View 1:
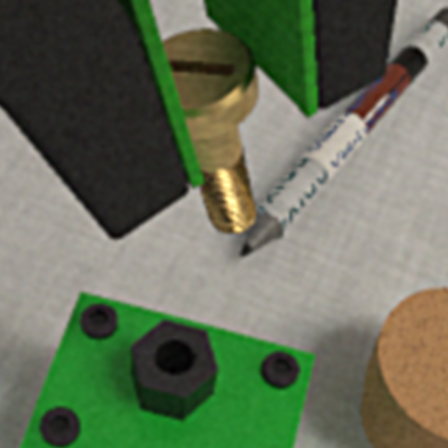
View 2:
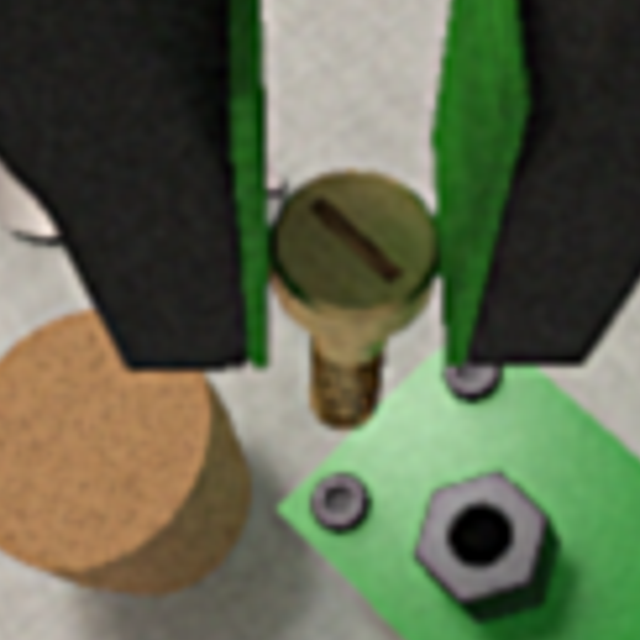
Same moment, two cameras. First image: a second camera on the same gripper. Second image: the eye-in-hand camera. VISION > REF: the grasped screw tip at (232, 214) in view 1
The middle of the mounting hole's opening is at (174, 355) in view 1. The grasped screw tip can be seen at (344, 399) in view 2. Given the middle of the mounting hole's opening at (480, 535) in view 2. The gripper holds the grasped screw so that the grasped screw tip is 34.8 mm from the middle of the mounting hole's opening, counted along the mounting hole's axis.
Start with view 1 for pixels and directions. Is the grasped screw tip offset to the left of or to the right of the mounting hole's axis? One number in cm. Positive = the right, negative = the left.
0.5
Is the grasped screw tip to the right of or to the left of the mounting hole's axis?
right
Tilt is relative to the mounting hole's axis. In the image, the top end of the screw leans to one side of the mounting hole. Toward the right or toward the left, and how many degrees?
Toward the left, 13°
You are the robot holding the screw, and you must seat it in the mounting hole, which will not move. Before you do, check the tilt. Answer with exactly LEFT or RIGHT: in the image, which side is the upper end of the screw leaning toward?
LEFT
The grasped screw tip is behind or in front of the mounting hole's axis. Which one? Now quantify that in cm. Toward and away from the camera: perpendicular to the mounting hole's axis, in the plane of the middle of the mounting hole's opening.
behind, 0.2 cm
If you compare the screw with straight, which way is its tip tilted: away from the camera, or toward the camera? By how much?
Away from the camera, 10 degrees
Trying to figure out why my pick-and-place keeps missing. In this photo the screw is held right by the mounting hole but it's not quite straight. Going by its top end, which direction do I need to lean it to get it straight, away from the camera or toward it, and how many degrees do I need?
Away from the camera, 10°
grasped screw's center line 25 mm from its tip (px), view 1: (200, 90)
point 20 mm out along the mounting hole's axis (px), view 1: (182, 285)
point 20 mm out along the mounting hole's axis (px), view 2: (439, 472)
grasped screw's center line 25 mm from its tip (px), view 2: (353, 264)
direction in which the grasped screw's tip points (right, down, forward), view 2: [0.02, 0.28, 0.96]
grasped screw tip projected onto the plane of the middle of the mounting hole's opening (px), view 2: (433, 522)
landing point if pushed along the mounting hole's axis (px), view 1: (206, 350)
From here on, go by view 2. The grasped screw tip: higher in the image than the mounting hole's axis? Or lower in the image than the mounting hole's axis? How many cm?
higher, 0.2 cm
